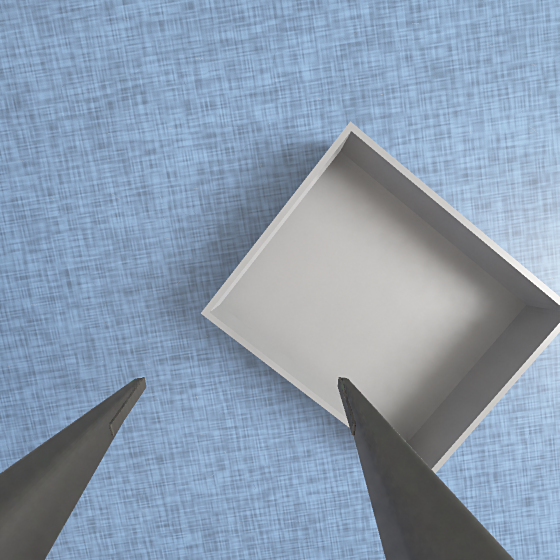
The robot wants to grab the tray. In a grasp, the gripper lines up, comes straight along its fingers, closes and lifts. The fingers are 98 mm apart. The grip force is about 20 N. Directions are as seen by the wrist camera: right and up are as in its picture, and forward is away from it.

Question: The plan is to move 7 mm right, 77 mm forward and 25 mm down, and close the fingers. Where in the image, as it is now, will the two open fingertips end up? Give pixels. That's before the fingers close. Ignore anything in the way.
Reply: [202, 376] and [325, 376]

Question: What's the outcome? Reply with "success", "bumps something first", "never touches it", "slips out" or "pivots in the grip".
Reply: bumps something first

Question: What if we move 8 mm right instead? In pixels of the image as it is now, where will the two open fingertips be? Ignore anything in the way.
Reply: [161, 381] and [353, 381]

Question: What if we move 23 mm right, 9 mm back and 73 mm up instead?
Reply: [183, 236] and [389, 236]

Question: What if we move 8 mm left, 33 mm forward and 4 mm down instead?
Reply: [159, 368] and [314, 367]
